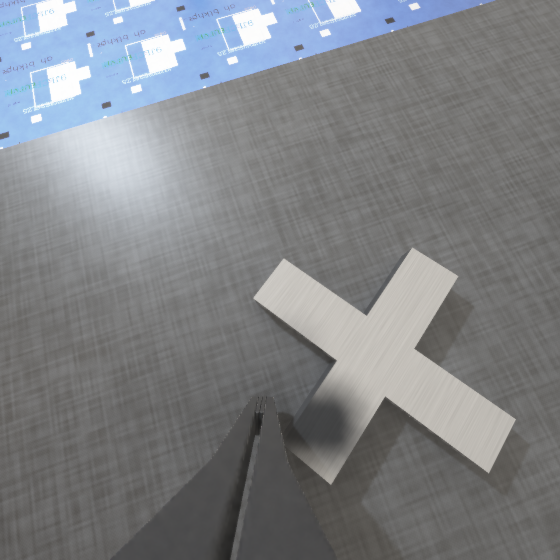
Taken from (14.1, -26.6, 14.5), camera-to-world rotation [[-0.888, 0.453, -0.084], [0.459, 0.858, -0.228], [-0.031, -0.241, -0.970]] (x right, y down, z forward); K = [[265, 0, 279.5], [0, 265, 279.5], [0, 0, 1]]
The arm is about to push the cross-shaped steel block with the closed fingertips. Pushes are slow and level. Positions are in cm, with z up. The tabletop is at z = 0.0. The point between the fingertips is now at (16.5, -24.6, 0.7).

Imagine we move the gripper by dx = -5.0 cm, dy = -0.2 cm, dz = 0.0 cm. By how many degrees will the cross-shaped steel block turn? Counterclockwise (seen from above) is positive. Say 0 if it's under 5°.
0

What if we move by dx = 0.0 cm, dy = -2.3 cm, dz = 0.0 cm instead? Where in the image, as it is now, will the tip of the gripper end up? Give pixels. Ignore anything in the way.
(241, 361)

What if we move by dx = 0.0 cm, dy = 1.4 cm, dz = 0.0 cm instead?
(275, 434)
